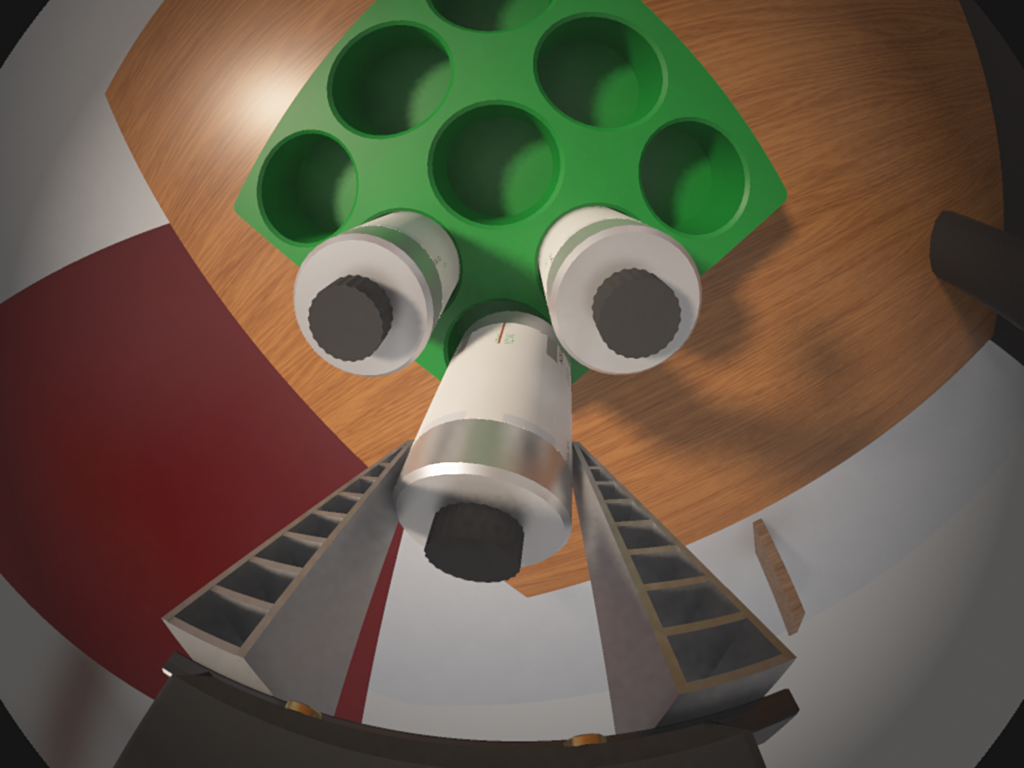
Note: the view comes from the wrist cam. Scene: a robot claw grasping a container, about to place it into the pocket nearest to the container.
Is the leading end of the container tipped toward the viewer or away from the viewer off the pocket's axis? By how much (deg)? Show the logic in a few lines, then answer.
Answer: If it were straight, the container would be seen about 29° from end-on
It's seen about 32° from end-on
Its tail end leans 32 - 29 = 3° away from the viewer, so its leading end points toward the viewer
So: Toward, 3°
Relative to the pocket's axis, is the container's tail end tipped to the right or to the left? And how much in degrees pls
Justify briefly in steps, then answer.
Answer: Leading end at (513, 361)
50 mm back along its center line: (500, 424)
If it were straight, that would be at (512, 420)
The difference has a component of 12.0 px to the left
At about 2.44 px/mm, that's 12.0 / 2.44 = 4.9 mm
Its tail end leans asin(4.9 / 50) = 6° that way, so its leading end points to the right
So: Left, 6°
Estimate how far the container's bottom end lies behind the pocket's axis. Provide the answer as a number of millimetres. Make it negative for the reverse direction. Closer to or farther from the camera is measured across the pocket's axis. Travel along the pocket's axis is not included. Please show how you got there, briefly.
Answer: Leading end at (513, 361), pocket at (501, 354)
Gap along the axis ≈ 11.7 mm
Pushed straight in, it lands at (513, 350)
Its miss has a component of 3.7 px toward the viewer
Scale that way ≈ 1.62 px/mm
Offset = 3.7 / 1.62 = 2.3 mm
So: -2.3
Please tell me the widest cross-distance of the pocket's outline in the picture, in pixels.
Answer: 109 px
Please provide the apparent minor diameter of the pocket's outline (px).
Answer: 97 px
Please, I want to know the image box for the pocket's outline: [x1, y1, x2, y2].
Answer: [446, 302, 555, 399]
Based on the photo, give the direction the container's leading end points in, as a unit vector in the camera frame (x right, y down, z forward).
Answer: [0.11, -0.57, 0.81]
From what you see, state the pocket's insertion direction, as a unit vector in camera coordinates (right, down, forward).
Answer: [0.01, -0.53, 0.85]
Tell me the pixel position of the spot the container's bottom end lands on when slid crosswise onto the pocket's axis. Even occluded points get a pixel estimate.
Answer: (500, 364)
